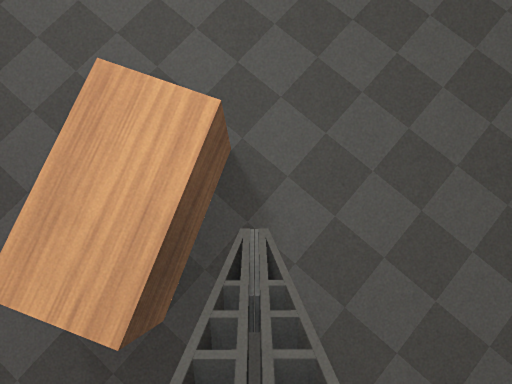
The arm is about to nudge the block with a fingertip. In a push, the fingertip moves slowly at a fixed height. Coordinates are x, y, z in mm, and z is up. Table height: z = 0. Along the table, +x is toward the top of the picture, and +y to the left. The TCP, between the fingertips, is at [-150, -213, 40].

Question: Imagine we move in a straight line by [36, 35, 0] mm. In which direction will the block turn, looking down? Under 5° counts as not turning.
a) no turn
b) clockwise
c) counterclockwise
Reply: c

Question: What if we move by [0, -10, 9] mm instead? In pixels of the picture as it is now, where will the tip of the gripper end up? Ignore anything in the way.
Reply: [288, 243]

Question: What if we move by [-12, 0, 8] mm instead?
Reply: [254, 285]

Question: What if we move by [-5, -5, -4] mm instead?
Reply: [268, 260]

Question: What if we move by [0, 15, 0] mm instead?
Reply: [206, 244]
